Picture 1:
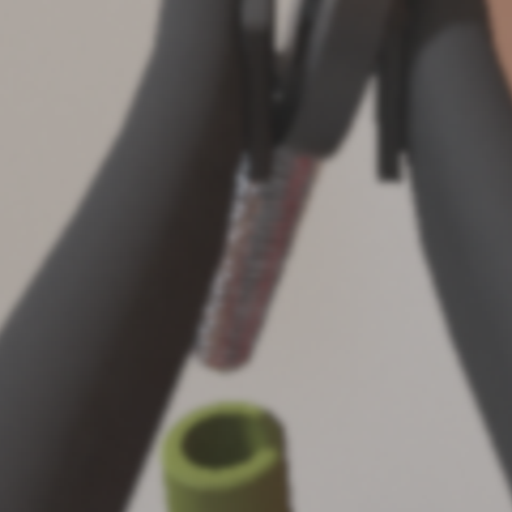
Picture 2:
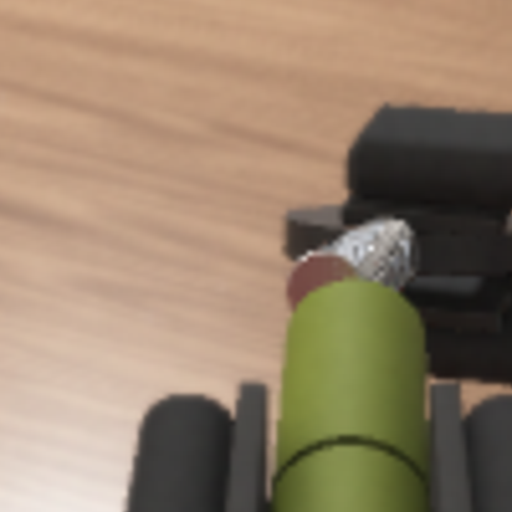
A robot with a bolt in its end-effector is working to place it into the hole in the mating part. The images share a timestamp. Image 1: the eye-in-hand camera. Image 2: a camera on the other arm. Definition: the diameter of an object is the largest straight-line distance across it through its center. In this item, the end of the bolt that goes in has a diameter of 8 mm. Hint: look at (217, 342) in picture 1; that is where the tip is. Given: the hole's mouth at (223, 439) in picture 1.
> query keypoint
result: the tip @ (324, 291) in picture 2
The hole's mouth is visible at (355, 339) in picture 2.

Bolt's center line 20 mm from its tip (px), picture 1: (270, 189)
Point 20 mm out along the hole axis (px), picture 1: (205, 254)
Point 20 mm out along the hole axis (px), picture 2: (358, 235)
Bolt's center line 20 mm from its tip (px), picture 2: (368, 264)
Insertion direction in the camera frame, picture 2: [-0.02, 0.38, -0.93]
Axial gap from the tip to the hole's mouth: 8.6 mm
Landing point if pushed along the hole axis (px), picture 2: (321, 338)
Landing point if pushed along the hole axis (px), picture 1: (224, 419)

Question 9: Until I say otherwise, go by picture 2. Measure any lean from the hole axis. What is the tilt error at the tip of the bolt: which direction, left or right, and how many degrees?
Left, 12°

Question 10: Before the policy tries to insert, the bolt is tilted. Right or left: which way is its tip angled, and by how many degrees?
Left, 12 degrees

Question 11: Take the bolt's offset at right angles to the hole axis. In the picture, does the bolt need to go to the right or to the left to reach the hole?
It needs to go to the right.

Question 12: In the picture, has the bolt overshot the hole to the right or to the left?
It has overshot to the left.

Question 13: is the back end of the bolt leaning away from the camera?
yes

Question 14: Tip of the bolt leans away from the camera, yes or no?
No

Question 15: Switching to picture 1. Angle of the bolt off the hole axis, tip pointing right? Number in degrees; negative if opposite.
-19

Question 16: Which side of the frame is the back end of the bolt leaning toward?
Right
